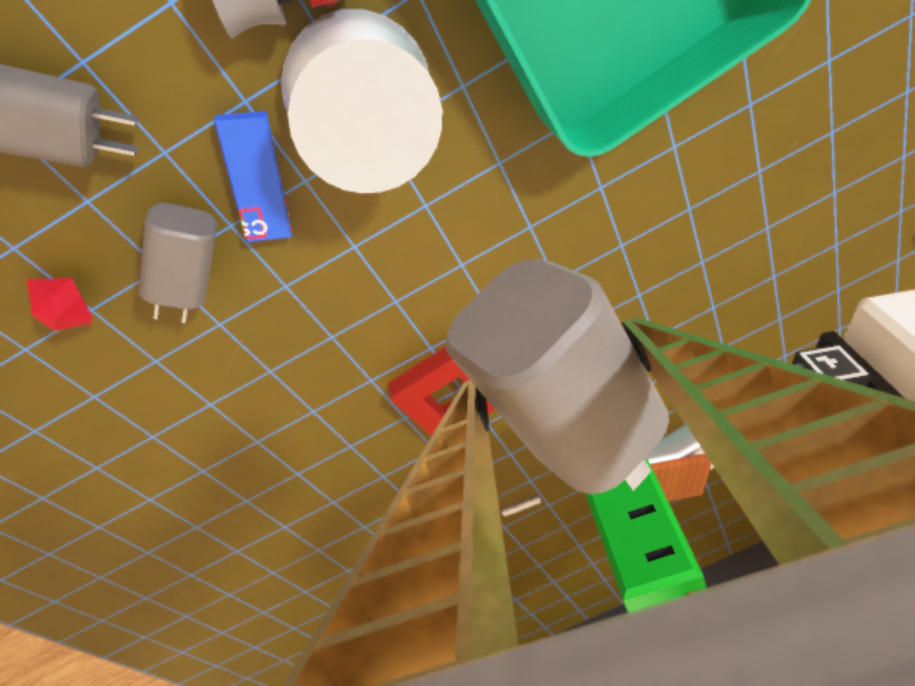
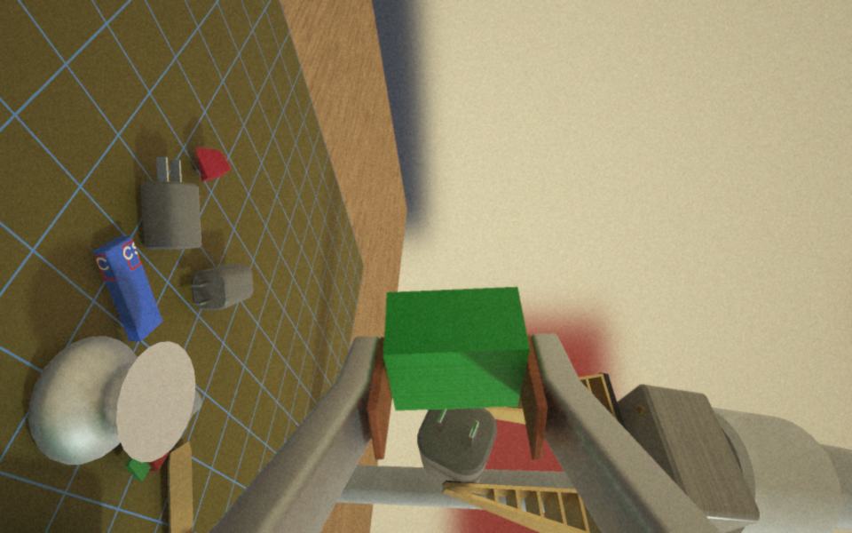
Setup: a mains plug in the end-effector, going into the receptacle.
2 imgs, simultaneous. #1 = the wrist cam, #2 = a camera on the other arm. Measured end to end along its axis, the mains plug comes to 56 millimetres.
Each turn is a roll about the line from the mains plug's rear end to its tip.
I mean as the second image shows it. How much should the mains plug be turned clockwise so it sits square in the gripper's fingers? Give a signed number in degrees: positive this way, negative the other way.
-27
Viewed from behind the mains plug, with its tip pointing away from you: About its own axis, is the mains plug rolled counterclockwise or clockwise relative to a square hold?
Counterclockwise
